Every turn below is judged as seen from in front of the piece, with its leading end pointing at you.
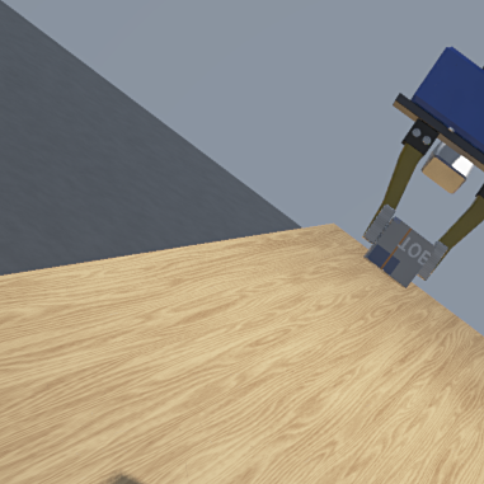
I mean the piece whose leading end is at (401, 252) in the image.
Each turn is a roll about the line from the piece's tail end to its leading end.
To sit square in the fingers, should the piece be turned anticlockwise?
yes
